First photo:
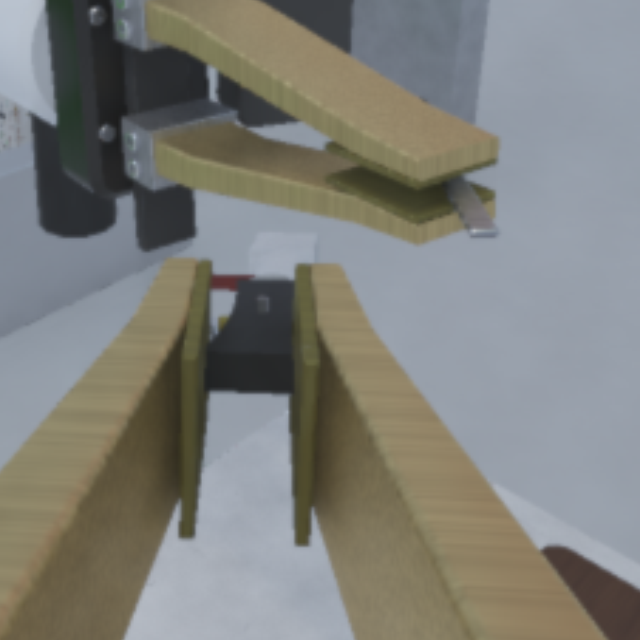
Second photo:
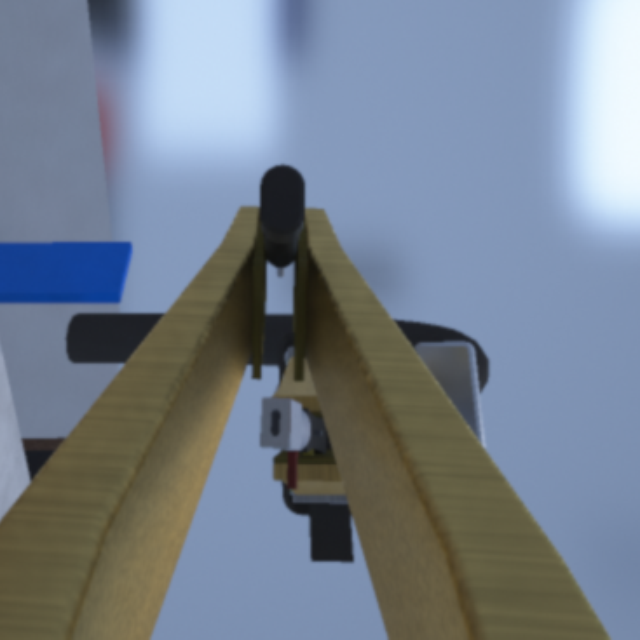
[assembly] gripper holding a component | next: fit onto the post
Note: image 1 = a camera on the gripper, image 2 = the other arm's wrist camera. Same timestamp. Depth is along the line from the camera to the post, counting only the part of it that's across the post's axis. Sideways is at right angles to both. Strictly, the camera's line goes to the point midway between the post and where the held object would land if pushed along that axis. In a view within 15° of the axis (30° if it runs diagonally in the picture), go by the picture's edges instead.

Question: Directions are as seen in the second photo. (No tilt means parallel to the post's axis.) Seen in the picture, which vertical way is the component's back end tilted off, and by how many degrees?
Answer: Down, 9°
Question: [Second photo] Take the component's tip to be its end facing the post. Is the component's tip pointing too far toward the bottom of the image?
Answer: No
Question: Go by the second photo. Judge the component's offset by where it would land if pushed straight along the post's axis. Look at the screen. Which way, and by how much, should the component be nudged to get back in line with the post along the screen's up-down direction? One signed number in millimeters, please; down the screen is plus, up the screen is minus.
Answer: -34.3 mm
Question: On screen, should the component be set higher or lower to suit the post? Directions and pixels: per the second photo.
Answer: higher
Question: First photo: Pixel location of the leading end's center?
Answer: (288, 252)
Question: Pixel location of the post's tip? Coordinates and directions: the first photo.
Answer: (485, 234)
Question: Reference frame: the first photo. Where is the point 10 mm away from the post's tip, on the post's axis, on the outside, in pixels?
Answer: (500, 260)
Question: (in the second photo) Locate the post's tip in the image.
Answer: (280, 266)
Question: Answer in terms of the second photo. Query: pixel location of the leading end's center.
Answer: (275, 422)
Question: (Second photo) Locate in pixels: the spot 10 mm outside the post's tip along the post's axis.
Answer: (280, 271)
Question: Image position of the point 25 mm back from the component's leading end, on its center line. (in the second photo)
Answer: (296, 428)
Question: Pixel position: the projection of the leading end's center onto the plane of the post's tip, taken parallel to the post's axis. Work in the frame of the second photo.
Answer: (275, 424)
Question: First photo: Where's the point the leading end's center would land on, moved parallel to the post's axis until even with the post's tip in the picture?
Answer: (286, 243)
